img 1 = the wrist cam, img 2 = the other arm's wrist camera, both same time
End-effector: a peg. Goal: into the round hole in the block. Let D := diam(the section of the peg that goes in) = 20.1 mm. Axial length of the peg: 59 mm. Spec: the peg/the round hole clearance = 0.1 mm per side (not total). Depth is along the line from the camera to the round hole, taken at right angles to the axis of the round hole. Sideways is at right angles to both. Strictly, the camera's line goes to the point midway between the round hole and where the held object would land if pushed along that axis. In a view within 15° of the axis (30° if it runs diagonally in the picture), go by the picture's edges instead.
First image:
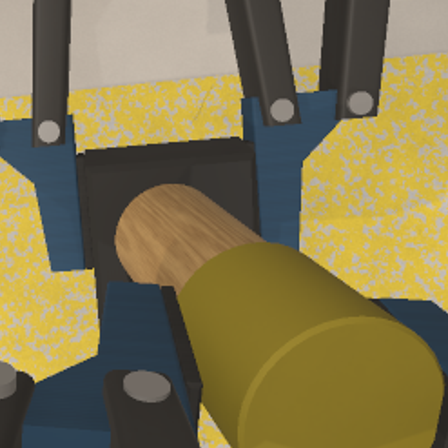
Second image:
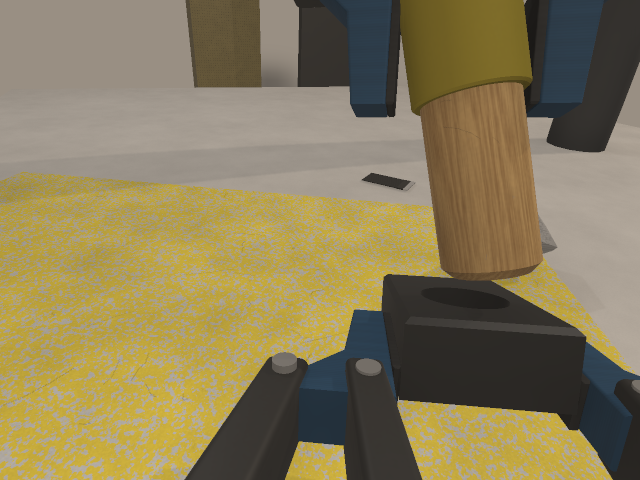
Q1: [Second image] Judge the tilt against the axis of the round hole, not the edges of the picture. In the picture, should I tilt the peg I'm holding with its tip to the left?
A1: Yes
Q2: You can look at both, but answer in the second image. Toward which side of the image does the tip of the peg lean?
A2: Right
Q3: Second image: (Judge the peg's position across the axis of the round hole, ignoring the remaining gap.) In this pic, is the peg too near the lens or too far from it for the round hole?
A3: Too near
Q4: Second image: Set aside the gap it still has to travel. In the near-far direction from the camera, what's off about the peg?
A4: It's too near the camera.
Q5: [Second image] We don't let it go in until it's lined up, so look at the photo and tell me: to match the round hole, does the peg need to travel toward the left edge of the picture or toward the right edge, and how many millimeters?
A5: Toward the left edge, 5.2 mm
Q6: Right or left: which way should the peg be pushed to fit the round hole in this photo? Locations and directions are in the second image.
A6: It should be pushed to the left.
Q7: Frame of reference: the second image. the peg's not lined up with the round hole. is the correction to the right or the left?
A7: to the left
